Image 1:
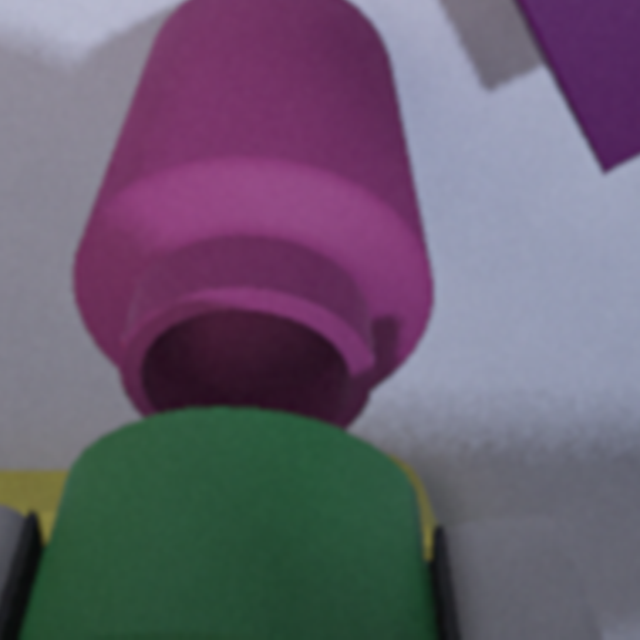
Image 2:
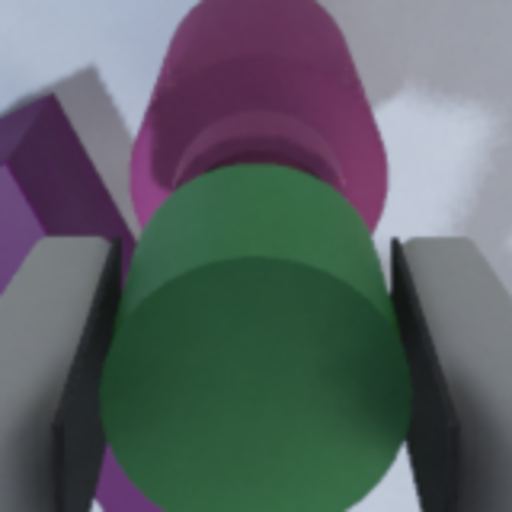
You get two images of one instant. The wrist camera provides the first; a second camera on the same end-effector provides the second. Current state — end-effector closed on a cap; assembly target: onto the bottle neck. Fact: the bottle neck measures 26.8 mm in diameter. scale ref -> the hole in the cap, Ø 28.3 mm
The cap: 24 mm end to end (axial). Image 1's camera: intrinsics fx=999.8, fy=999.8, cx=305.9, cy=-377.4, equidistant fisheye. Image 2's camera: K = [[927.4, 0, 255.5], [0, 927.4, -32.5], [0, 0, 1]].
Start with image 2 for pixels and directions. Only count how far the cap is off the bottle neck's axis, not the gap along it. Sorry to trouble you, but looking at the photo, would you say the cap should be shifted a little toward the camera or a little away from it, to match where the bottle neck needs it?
away
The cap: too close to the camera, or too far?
Too close
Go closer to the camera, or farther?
Farther.
